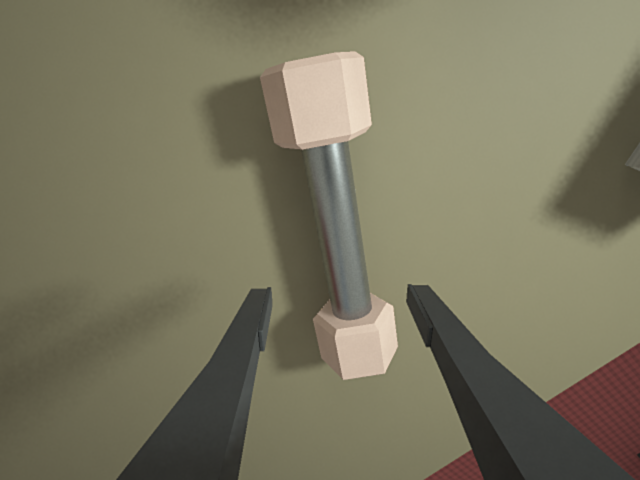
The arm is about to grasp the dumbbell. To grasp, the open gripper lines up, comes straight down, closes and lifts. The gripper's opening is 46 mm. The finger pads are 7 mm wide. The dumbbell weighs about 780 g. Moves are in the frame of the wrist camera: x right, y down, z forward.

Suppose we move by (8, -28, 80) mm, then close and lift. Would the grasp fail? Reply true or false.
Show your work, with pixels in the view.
Open fingertips: (305, 223) and (387, 221)
Their height above the table: 16 mm
Way in: clear.
The fingers overlap it by 17 mm from their tips.
Width at the pads: 24 mm
Once gripped, the pads press on it about 10° from head-on.
Weight: about 780 g
Center of mass: (339, 231), 4 mm horizontally from the middle of where it's gripped
The pads can hold that.
Answer: false

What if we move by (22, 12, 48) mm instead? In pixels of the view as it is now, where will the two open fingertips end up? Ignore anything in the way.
(333, 305) and (430, 302)

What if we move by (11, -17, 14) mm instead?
(304, 244) and (426, 242)
